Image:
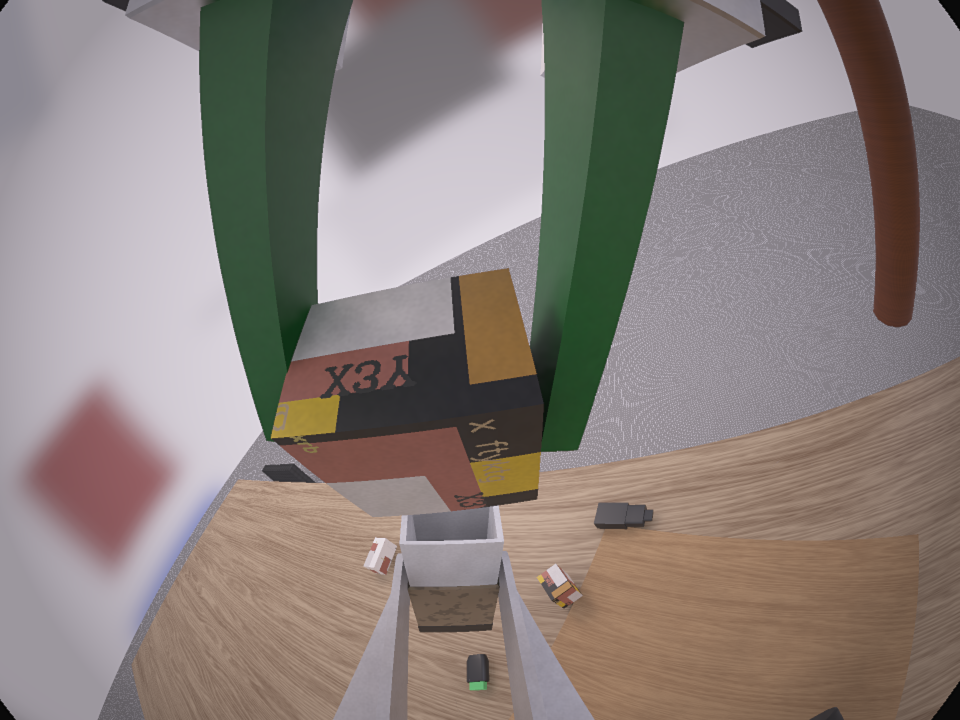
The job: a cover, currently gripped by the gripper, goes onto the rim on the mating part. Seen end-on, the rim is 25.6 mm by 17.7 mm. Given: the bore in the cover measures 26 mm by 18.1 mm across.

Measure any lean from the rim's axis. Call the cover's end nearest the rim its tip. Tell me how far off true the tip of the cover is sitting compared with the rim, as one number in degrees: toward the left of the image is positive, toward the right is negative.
-10°
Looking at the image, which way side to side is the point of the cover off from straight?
Right
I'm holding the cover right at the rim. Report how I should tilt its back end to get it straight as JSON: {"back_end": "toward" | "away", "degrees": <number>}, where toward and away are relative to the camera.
{"back_end": "away", "degrees": 22}
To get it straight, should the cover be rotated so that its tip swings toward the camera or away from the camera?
Toward the camera
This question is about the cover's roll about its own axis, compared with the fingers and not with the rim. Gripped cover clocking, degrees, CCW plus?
+3°
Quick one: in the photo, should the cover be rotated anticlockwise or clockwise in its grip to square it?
It should be rotated clockwise in its grip.
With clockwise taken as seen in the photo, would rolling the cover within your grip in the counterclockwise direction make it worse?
Yes
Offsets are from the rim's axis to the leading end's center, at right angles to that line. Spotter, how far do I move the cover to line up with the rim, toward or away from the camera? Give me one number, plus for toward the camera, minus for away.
-9.0 mm
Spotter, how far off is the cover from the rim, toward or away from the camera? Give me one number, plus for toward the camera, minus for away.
+9.0 mm
